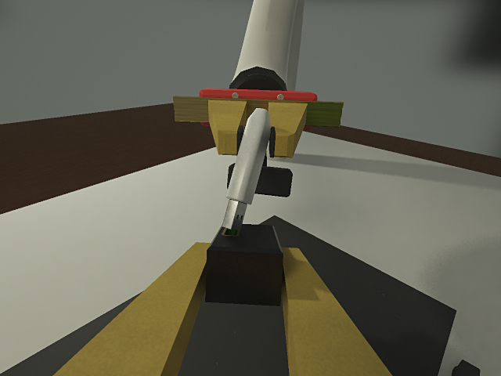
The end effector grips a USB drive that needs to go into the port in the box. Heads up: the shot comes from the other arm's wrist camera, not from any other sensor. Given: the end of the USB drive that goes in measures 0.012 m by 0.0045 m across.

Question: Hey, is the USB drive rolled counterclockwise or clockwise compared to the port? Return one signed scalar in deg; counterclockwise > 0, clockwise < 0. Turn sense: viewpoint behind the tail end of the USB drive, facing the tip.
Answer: -18

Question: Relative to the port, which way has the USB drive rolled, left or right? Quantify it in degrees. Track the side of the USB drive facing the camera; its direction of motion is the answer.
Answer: 18° left

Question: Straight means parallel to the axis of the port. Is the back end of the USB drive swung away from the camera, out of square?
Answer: Yes

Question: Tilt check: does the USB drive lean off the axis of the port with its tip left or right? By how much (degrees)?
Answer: 13° left

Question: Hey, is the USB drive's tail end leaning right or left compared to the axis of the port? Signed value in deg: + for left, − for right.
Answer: -13

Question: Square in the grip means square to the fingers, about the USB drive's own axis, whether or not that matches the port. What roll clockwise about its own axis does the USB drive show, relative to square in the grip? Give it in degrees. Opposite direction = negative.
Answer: +17

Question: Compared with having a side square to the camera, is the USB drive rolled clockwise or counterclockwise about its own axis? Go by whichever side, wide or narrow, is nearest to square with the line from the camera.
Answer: clockwise

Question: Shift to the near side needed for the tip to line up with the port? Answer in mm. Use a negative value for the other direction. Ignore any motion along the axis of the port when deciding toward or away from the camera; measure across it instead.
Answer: -1.8
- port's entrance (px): [231, 231]
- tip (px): [231, 228]
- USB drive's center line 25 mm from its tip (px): [246, 172]
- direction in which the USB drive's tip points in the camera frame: [-0.27, 0.96, -0.06]
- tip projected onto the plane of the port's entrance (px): [231, 232]
